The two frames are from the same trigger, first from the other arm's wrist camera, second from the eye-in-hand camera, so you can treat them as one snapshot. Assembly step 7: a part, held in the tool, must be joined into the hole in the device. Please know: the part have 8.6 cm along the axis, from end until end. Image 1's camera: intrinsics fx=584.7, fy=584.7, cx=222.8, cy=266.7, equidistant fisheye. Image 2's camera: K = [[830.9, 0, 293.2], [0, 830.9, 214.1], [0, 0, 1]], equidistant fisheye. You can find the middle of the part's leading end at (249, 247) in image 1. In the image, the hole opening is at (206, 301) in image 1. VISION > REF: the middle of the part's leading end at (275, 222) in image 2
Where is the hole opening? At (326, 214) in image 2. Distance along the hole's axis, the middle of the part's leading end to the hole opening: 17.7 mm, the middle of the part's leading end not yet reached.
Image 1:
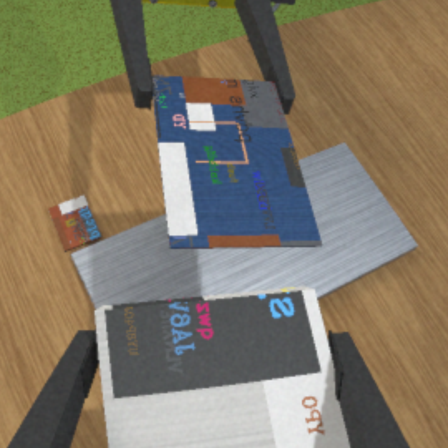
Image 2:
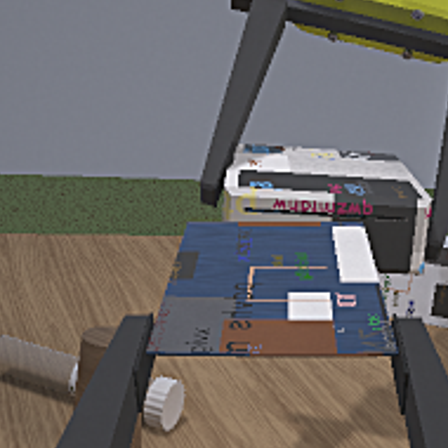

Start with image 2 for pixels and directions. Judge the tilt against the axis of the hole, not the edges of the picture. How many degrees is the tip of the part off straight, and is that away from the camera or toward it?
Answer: 3°, toward the camera
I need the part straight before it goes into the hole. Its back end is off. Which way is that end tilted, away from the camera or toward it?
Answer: Away from the camera.
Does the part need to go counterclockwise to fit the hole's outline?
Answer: No
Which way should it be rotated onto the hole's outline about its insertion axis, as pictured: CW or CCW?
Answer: CW
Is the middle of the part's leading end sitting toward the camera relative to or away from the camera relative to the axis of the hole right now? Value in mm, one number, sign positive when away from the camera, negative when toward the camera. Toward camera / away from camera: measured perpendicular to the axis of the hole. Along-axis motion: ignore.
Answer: -5.9
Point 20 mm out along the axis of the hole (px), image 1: (196, 247)
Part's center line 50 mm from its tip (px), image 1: (226, 139)
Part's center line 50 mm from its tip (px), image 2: (273, 287)
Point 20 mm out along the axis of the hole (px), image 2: (332, 231)
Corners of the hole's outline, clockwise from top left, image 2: (247, 207), (405, 217), (404, 221), (247, 211)
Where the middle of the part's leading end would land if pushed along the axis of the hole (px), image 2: (274, 207)
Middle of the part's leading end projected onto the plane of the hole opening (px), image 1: (259, 294)
